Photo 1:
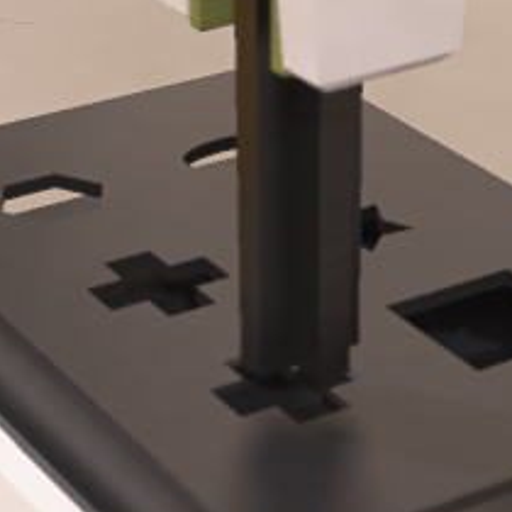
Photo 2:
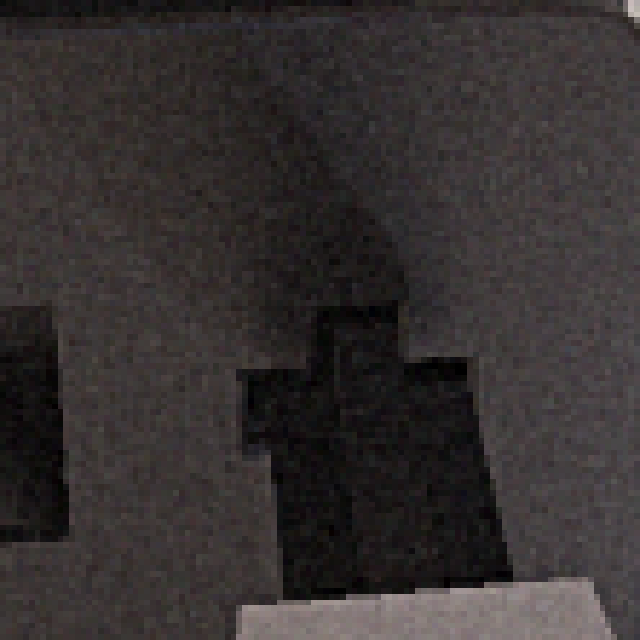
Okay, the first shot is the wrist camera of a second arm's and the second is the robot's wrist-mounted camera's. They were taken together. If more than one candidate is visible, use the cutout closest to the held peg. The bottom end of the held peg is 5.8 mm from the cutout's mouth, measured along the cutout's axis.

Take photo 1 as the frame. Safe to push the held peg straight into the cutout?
No. Move the held peg 1.6 mm left and 2.9 mm to the far side. Then push it straight in.
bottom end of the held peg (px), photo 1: [300, 352]
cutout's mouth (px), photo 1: [286, 384]
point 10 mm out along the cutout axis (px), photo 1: [286, 308]
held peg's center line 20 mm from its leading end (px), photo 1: [299, 193]
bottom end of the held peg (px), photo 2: [368, 412]
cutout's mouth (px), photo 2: [358, 407]
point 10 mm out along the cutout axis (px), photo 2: [371, 490]
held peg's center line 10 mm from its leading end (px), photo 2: [382, 499]
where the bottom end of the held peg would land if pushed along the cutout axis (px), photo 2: [360, 366]
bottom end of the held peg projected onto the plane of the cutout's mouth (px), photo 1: [300, 396]
